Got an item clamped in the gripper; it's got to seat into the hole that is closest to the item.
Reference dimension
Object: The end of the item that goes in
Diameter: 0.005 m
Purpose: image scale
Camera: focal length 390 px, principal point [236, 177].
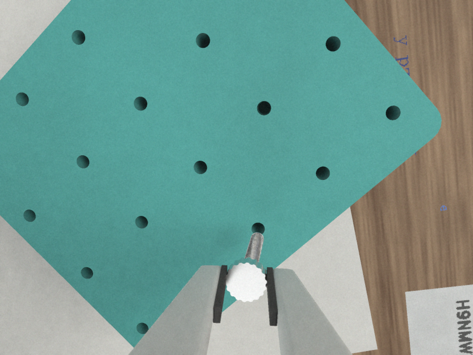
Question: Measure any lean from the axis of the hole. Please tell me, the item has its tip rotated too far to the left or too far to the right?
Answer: Too far to the right.
